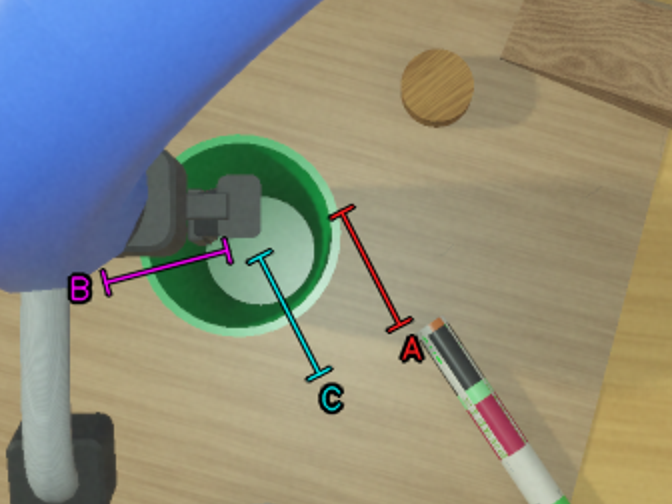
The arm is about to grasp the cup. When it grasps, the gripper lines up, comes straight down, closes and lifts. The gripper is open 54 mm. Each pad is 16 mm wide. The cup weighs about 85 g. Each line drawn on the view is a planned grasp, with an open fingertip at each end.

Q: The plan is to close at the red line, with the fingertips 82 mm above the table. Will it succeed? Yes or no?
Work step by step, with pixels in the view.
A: Open fingertips: [341, 212] and [399, 324]
Way in: a finger hits the cup at [335, 206].
Answer: No
